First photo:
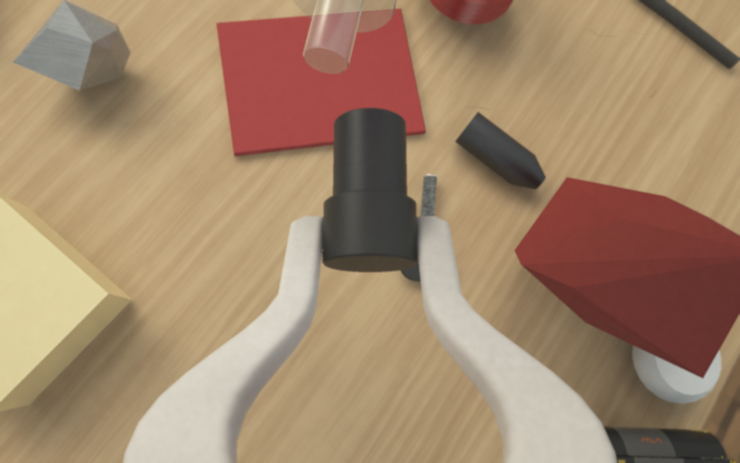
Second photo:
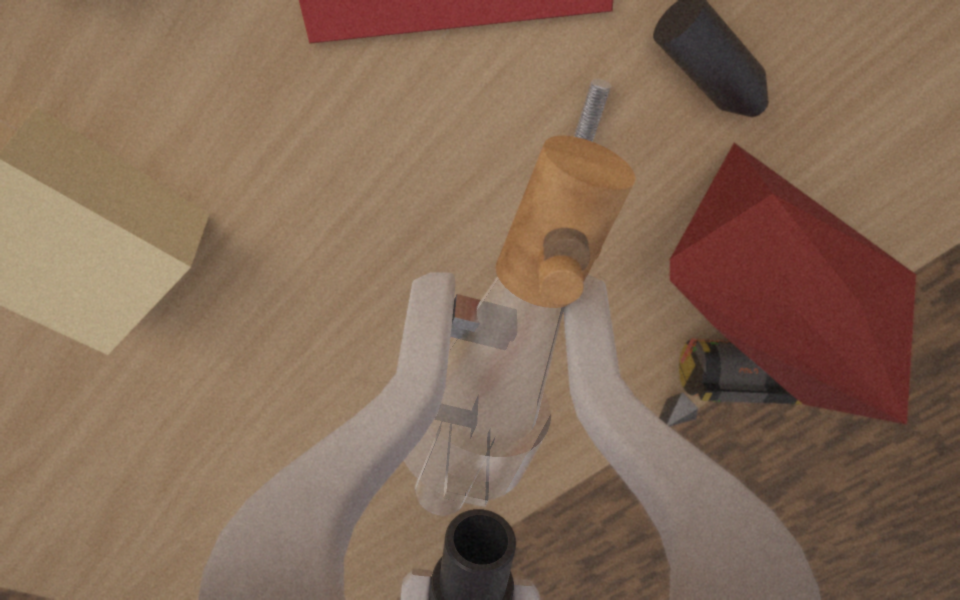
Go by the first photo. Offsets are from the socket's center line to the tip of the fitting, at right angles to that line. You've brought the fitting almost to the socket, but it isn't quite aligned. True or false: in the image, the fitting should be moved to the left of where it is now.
False

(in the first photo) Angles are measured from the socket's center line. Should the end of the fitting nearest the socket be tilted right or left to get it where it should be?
right

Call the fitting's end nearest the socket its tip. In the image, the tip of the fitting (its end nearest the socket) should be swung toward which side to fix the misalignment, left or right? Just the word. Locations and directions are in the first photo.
right
